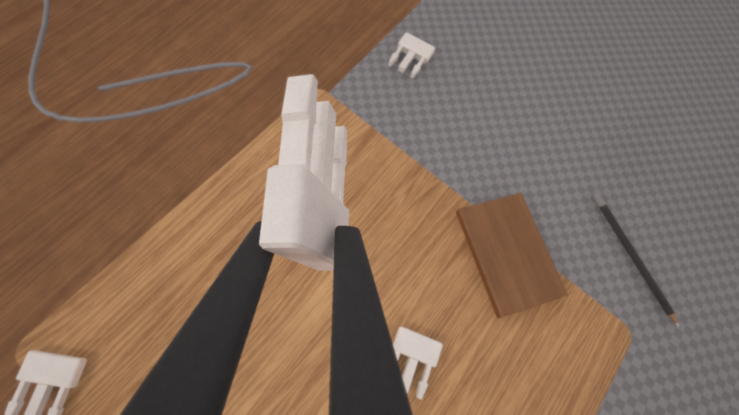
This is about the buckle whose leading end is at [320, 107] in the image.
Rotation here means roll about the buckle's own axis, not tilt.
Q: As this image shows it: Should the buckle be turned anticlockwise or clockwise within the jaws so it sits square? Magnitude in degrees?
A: clockwise, 20°

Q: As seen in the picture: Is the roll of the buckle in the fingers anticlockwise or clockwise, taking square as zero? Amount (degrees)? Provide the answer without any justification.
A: anticlockwise, 20°

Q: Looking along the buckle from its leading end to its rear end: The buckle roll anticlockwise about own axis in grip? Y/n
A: no

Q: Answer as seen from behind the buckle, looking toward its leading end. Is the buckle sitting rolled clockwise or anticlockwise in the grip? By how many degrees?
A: anticlockwise, 20°
